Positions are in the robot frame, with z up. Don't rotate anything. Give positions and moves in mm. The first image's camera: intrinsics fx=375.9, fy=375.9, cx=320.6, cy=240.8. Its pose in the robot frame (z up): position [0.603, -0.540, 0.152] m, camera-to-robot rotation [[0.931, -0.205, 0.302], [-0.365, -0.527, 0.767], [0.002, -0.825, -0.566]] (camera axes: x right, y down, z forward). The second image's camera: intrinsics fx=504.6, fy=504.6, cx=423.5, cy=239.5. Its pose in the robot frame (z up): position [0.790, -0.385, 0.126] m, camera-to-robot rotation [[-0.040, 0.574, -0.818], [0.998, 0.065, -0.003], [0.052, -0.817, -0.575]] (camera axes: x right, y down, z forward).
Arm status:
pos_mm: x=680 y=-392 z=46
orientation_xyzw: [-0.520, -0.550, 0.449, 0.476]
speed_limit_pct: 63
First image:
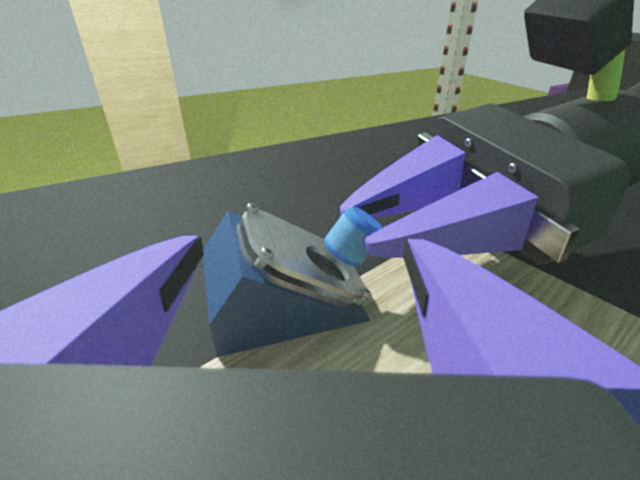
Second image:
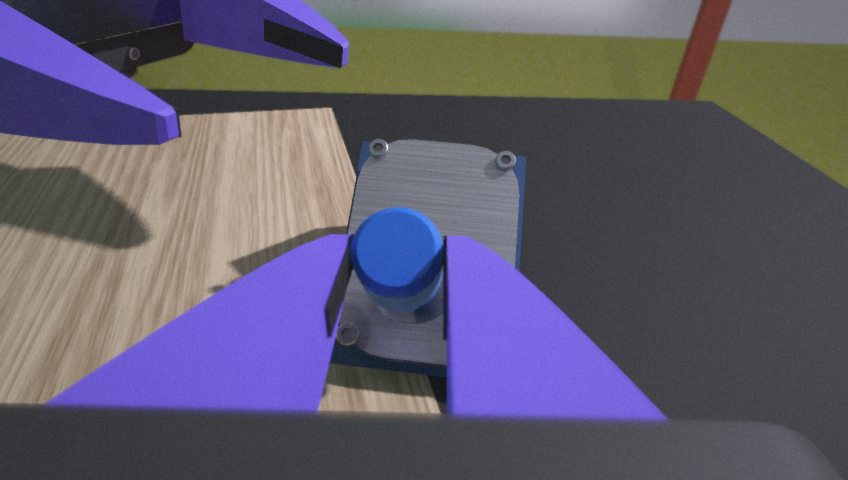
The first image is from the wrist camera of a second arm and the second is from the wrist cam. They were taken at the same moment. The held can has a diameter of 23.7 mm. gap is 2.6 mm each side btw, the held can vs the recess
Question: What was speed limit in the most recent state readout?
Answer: 63%
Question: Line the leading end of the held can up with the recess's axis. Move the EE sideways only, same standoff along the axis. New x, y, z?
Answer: x=679 y=-389 z=47
